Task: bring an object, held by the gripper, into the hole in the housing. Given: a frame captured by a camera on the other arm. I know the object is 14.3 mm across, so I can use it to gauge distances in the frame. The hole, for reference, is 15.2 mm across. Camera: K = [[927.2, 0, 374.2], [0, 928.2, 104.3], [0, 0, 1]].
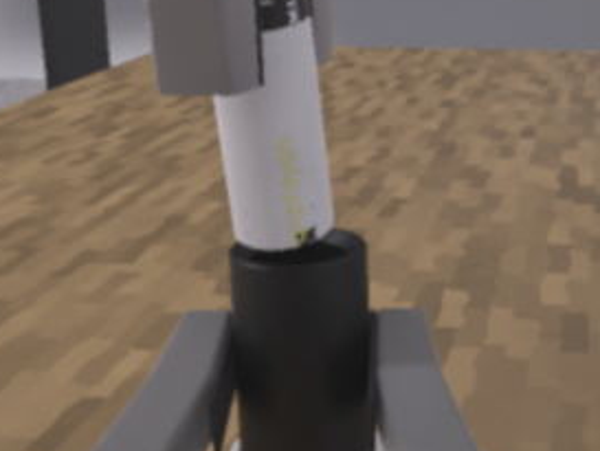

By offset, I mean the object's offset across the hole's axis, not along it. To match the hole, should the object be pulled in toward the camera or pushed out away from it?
Pushed out
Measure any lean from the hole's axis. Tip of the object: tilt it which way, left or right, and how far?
4° to the left
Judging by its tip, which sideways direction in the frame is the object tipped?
Right
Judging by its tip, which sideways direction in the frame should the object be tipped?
Left
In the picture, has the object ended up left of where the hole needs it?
Yes
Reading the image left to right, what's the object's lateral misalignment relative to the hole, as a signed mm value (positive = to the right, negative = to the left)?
-1.9 mm
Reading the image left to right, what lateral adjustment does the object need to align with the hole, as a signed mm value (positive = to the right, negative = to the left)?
+1.9 mm
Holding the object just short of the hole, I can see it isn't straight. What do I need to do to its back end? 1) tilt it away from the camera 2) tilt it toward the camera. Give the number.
1
